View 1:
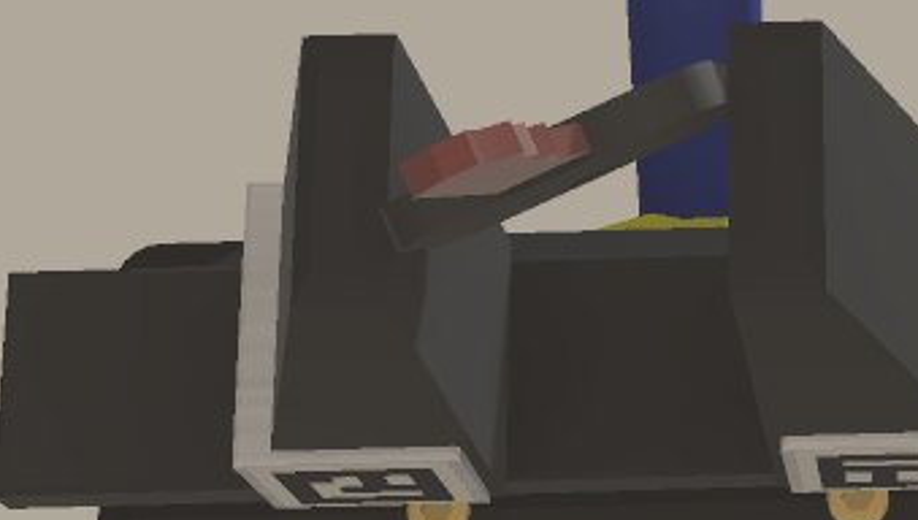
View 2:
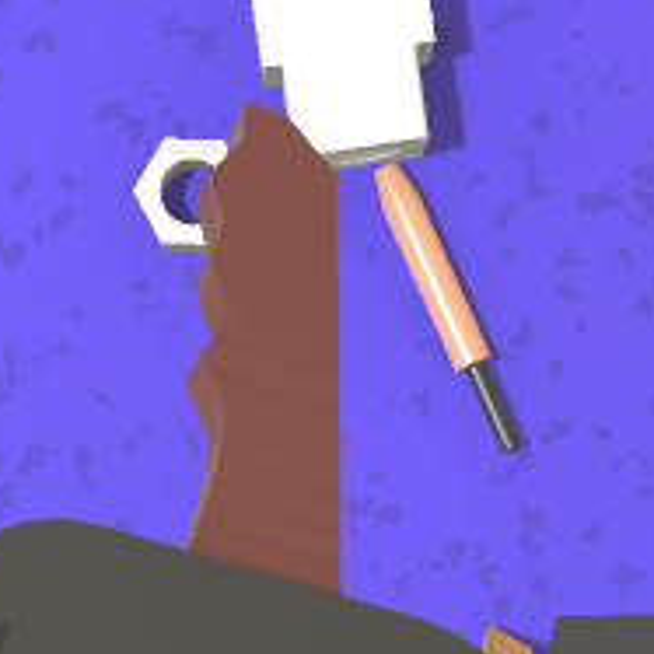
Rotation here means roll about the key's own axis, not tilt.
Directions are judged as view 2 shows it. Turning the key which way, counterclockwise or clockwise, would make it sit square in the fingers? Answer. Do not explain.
Counterclockwise

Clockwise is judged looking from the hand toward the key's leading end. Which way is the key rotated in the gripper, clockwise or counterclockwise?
Clockwise
